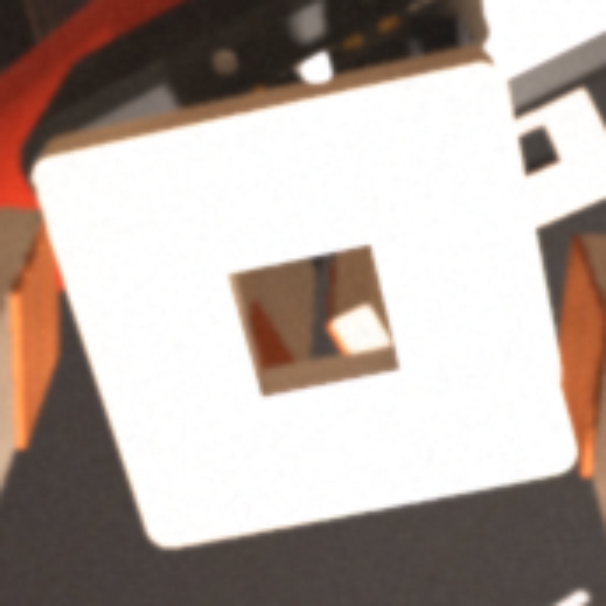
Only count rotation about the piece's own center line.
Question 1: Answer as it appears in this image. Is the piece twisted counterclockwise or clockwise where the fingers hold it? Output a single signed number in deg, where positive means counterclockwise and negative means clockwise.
+16
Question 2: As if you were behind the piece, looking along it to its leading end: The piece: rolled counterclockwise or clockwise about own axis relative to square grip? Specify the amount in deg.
16° counterclockwise
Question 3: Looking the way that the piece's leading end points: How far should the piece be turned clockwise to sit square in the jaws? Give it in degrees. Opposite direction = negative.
+16
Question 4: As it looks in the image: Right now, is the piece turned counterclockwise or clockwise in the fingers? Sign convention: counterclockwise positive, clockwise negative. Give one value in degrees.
+16
